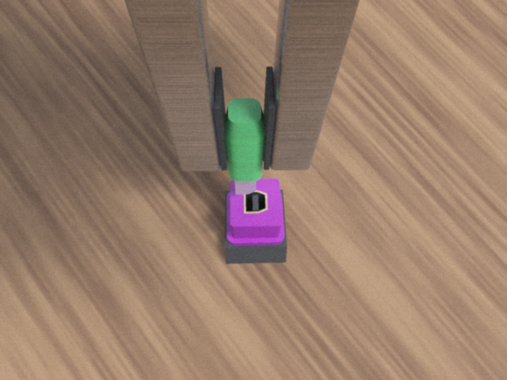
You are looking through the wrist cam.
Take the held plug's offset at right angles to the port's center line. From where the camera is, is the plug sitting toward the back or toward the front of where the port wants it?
back
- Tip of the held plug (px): (245, 184)
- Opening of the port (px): (255, 201)
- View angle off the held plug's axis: 28°
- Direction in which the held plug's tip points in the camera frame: [-0.01, 0.46, 0.89]
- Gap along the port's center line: 8.4 mm
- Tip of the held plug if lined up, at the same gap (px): (256, 191)
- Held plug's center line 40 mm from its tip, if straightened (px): (244, 114)
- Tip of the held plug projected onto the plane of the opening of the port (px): (245, 195)
